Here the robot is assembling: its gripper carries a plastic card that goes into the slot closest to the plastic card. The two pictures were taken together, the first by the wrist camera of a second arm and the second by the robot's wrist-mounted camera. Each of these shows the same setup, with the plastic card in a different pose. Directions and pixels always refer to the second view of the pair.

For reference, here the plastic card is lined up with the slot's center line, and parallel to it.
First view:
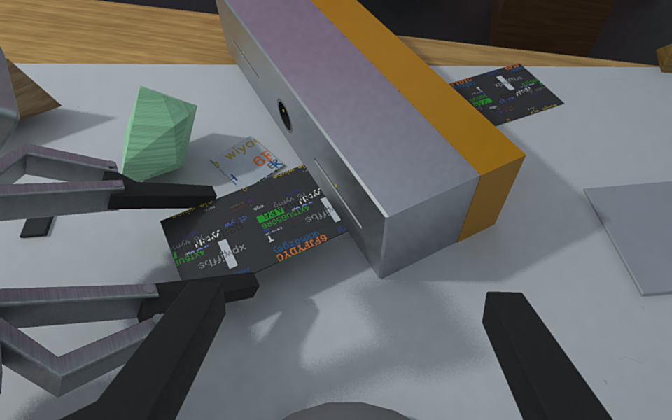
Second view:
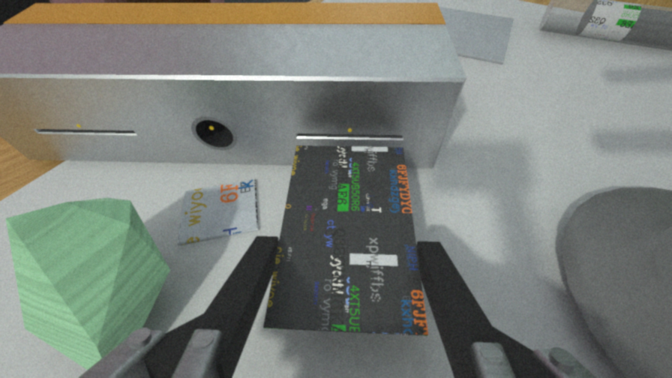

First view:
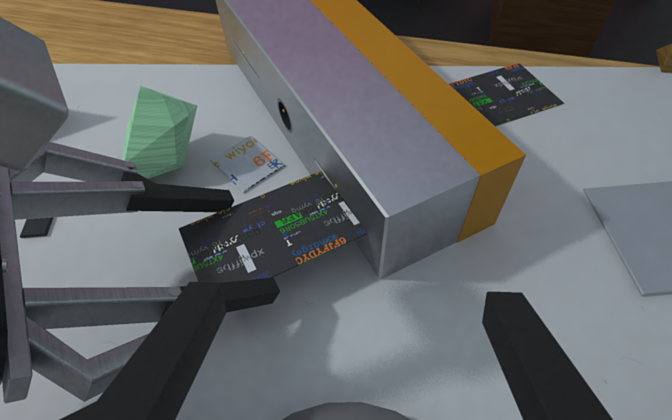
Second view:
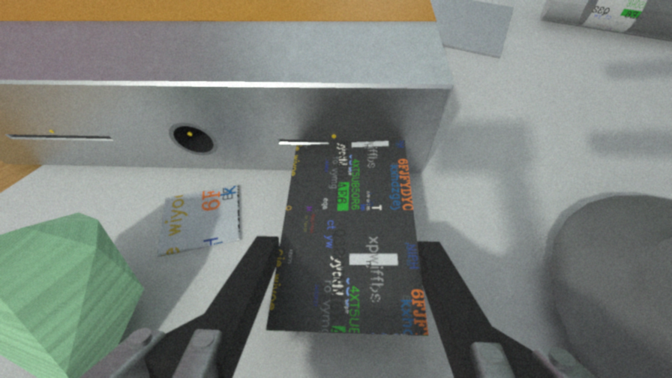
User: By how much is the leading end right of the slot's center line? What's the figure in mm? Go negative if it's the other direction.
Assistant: 8
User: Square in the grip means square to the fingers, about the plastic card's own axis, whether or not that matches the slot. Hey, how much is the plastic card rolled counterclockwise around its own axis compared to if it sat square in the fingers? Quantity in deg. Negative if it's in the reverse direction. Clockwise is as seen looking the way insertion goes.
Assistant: 5
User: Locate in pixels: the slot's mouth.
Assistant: (334, 142)
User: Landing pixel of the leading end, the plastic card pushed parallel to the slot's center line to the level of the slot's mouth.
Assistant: (349, 142)
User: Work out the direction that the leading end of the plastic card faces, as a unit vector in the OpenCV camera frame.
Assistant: [0.04, -0.82, 0.57]
